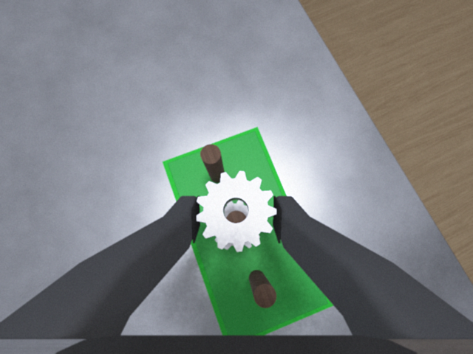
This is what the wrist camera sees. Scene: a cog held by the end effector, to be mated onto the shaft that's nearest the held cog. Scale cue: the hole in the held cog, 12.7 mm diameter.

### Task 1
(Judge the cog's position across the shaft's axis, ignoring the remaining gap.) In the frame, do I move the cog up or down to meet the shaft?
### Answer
down
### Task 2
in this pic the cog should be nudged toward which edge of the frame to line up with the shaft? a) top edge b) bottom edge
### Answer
b
